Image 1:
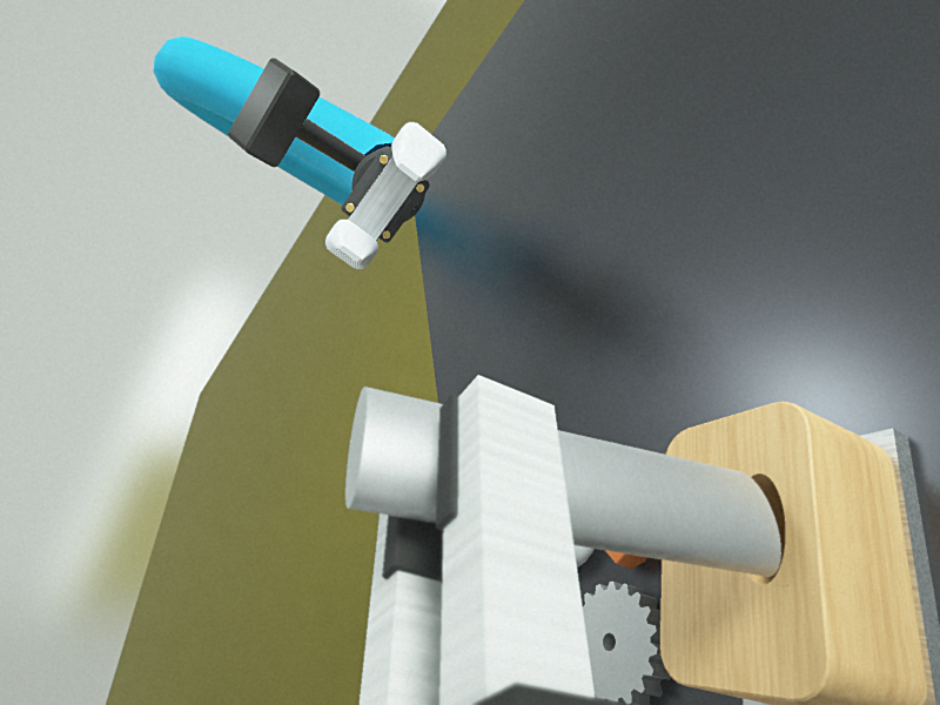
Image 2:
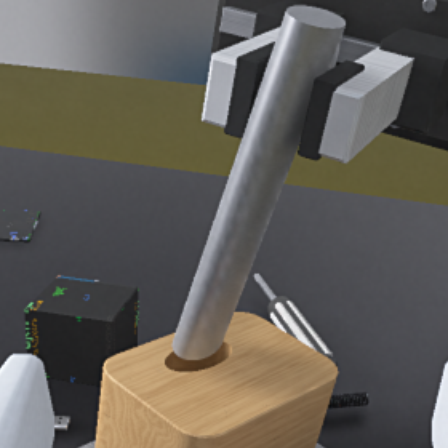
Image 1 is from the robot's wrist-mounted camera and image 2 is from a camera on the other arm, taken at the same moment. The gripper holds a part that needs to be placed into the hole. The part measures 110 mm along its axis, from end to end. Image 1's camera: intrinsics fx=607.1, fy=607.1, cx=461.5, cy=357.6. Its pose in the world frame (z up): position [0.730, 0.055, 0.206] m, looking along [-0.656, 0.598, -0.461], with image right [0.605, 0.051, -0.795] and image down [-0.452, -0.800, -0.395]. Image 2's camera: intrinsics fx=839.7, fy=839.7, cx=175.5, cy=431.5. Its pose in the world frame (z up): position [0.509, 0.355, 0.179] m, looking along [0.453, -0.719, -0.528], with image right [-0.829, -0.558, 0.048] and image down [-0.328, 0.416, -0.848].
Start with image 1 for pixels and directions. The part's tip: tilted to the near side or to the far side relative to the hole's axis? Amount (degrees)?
Near side, 4°
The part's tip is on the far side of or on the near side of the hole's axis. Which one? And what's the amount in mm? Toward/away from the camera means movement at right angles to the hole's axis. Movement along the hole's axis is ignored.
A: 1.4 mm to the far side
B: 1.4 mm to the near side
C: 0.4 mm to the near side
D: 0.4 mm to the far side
B
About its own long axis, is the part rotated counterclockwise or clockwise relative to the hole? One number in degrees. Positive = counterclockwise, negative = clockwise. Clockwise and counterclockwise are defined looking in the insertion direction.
+20
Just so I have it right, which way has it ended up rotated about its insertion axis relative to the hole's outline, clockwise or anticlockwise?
Anticlockwise
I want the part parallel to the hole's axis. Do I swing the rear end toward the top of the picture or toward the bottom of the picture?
Up
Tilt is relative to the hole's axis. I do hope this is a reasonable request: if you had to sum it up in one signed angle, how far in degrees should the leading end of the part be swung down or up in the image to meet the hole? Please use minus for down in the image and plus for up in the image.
-7°
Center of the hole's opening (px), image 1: (759, 527)
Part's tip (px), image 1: (750, 521)
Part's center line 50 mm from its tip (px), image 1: (593, 490)
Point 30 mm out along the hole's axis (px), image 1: (680, 497)
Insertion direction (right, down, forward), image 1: [0.86, 0.35, 0.36]
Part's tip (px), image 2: (198, 340)
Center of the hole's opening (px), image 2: (199, 355)
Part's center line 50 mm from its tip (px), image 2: (244, 213)
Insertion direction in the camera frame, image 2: [-0.14, 0.79, 0.60]
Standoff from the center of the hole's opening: 5.6 mm
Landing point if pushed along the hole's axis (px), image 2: (196, 353)
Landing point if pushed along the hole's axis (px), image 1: (764, 526)
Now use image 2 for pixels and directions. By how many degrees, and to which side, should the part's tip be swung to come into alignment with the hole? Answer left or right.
8 degrees, right
